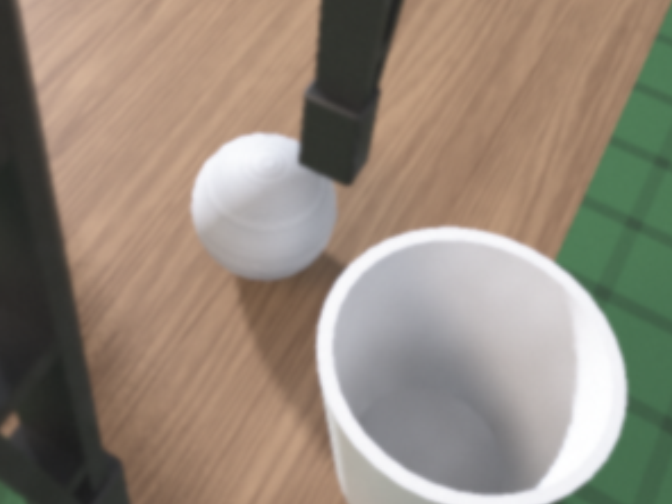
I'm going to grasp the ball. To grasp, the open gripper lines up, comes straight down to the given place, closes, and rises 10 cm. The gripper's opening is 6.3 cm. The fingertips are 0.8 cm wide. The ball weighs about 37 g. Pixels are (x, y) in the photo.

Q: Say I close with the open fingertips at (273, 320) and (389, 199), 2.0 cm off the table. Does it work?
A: No.
